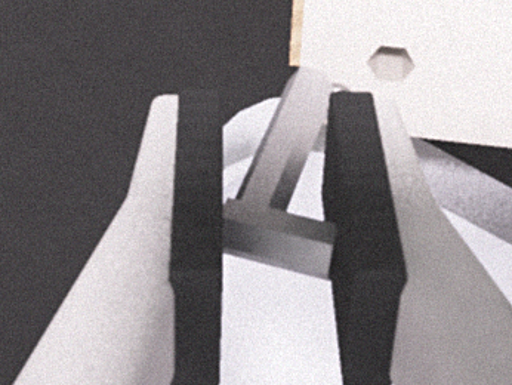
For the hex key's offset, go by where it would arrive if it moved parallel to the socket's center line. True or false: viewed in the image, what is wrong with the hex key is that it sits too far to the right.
False
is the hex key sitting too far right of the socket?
no
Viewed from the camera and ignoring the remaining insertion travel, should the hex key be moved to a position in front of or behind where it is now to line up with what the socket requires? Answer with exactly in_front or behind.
in_front
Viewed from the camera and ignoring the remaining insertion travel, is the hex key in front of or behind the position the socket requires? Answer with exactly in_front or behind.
behind
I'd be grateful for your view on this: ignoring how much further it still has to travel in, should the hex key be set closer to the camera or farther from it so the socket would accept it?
closer
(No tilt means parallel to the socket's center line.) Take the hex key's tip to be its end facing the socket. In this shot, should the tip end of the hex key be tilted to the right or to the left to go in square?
It should be tilted to the left.
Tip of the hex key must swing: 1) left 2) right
1
